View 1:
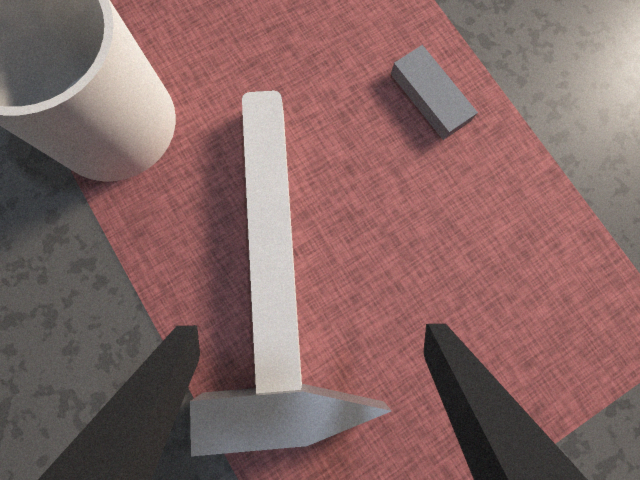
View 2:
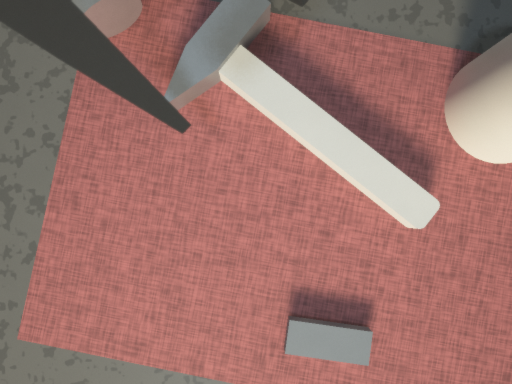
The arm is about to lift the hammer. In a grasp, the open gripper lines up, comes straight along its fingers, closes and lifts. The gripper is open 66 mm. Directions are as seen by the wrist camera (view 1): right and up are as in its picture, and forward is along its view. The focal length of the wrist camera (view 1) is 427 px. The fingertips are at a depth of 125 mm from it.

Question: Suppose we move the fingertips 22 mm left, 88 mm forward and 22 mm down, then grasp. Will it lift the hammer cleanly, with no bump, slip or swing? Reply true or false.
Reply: true

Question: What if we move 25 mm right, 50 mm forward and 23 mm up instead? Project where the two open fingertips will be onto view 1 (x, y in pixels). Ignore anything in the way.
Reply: (295, 255) and (455, 254)
